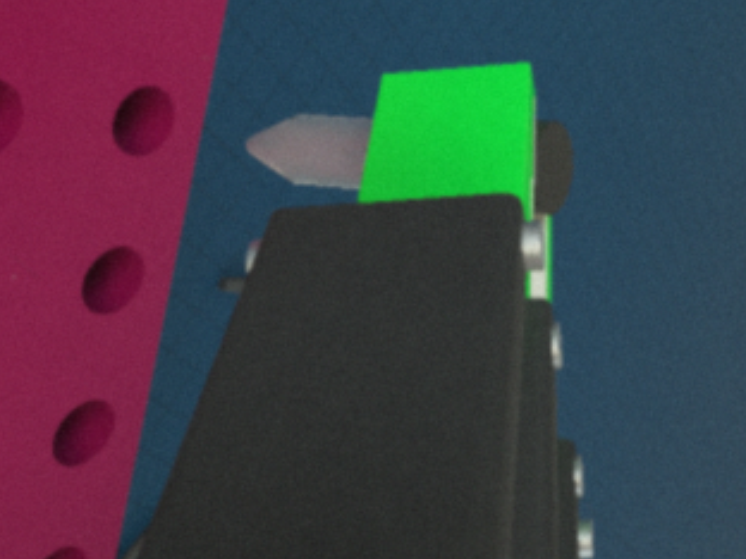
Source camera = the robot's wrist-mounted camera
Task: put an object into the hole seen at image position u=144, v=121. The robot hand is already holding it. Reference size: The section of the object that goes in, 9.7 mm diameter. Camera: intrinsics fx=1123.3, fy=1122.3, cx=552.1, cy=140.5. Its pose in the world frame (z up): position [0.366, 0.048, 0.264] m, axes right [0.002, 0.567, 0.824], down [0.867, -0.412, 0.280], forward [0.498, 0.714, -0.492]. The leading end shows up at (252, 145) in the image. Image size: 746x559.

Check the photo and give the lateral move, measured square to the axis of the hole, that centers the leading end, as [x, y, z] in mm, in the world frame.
[-5.3, -9.9, 0.0]
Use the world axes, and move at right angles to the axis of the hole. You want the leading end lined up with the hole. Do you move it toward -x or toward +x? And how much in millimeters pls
-x, 5.3 mm
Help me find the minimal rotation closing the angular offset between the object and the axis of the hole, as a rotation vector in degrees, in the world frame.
[10, 9, 0]
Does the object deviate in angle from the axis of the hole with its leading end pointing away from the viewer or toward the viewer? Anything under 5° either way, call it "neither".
neither
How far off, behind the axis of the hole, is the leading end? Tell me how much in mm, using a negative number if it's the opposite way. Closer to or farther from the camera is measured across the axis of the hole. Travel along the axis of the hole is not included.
10.9
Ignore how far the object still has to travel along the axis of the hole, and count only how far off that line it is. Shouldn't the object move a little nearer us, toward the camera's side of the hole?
Yes
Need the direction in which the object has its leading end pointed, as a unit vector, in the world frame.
[0.16, -0.18, -0.97]
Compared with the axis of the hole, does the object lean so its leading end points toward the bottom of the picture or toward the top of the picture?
down
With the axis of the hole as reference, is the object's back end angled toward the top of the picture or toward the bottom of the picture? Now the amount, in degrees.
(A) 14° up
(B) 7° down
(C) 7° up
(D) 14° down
A
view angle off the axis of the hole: 42°
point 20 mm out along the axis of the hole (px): (241, 162)
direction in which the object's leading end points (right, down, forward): [-0.90, -0.06, 0.43]
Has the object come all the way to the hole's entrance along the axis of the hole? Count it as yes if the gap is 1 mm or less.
no
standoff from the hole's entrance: 10.2 mm
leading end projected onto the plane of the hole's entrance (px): (205, 126)
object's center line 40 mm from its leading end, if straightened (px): (468, 233)
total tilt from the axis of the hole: 14°
